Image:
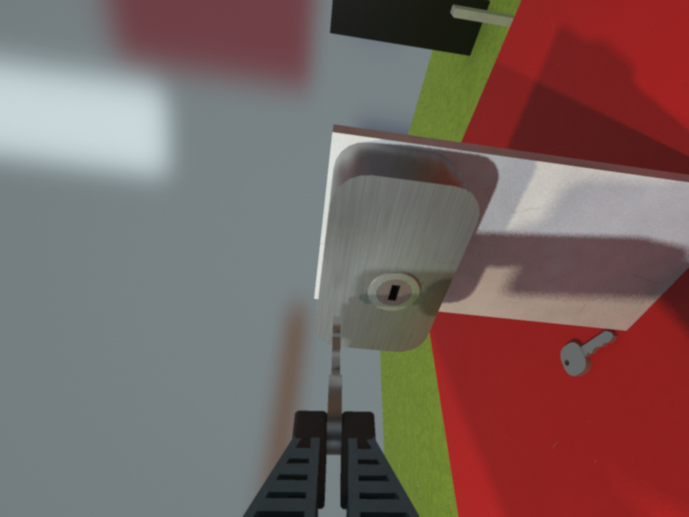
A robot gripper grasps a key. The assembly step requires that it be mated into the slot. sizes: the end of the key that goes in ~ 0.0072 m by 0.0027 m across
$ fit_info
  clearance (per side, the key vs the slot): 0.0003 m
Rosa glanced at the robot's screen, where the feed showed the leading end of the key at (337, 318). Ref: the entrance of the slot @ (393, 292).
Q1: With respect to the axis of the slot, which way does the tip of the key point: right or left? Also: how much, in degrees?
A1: 0°
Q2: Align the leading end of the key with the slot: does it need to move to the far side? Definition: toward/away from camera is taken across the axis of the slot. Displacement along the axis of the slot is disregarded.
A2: No
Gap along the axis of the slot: 9 mm
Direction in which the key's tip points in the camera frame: [0.00, -0.67, 0.75]
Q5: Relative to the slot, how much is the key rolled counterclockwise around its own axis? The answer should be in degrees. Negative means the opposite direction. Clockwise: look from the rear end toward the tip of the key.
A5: +6
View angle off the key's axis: 52°
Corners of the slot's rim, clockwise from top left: (391, 284), (400, 285), (395, 300), (387, 299)
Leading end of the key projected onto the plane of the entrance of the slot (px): (337, 300)
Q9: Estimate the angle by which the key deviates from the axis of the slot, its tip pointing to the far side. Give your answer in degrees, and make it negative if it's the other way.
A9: -5
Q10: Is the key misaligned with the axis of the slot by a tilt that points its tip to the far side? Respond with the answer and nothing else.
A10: No
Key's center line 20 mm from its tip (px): (335, 369)
